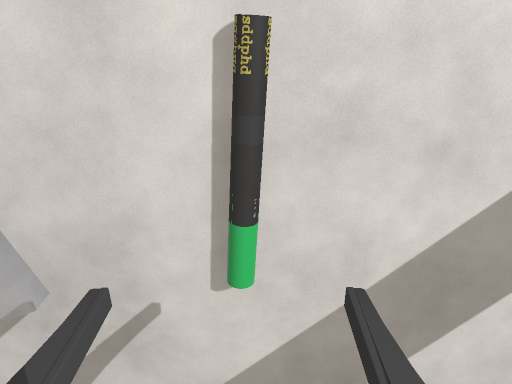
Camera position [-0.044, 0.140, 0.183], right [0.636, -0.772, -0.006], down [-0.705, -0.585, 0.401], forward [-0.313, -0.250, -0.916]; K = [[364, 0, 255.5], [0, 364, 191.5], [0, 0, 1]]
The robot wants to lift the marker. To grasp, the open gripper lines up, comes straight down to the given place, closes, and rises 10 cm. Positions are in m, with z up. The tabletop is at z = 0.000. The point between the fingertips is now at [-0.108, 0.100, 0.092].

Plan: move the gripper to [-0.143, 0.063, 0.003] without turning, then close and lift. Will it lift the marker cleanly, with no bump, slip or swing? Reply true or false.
true

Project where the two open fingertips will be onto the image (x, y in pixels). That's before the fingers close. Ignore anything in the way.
[190, 263] and [313, 263]

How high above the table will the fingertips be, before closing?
0.003 m
